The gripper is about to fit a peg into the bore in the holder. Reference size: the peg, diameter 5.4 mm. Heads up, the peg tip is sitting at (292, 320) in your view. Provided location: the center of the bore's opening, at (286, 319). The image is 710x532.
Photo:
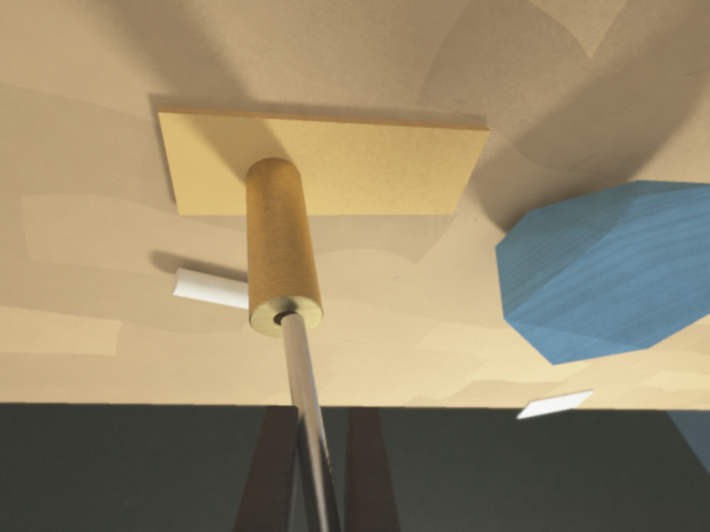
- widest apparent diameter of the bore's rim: 27 px
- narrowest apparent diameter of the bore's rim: 15 px
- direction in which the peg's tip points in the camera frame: [-0.22, -0.77, 0.60]
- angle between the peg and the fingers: 38°
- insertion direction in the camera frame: [-0.18, -0.76, 0.63]
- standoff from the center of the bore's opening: 0.2 cm
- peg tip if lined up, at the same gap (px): (287, 326)
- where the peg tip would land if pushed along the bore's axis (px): (292, 313)
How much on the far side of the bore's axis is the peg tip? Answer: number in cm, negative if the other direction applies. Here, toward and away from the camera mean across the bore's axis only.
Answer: -0.2
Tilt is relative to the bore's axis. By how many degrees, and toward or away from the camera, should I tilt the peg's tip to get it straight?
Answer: 2 degrees, away from the camera.
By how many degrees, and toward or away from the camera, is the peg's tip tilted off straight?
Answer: 2 degrees, toward the camera.
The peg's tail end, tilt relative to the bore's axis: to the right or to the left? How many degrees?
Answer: right, 2°
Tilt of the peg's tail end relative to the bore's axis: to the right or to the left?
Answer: right
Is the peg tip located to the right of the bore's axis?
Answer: yes
